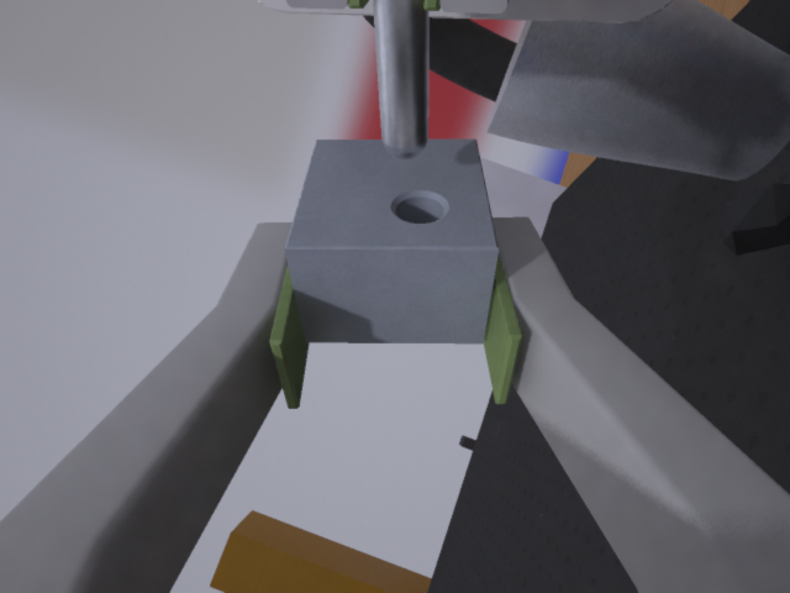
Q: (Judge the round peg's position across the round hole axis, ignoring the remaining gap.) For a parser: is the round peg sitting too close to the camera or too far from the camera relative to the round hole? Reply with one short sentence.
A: It is too far from the camera.

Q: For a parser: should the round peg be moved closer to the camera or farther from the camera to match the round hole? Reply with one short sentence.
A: It should be moved closer to the camera.

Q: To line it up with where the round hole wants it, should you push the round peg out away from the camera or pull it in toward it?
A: Pull in

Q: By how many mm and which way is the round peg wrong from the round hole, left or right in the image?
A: 2.2 mm left

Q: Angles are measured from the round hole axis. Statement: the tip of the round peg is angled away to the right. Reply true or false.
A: true

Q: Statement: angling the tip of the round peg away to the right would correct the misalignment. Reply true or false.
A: false
